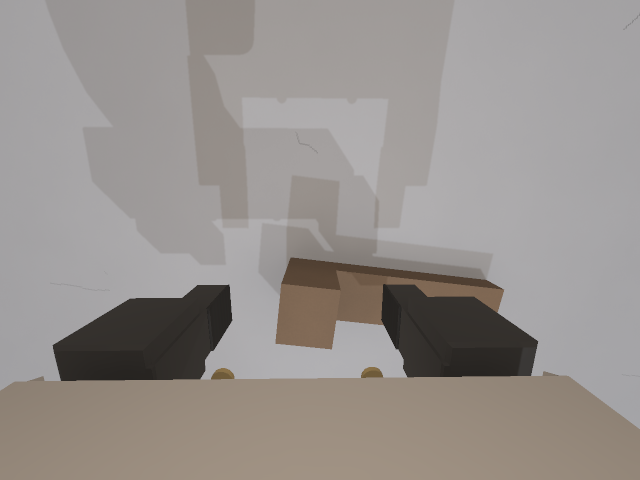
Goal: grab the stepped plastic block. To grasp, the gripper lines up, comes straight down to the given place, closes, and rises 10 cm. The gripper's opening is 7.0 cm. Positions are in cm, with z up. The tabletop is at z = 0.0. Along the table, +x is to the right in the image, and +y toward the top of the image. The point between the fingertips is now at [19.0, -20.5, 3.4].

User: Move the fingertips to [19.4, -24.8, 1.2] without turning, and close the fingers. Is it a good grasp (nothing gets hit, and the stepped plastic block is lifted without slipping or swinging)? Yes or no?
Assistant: No

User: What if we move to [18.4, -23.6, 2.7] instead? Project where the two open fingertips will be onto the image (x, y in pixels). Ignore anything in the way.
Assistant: [229, 351] and [365, 350]
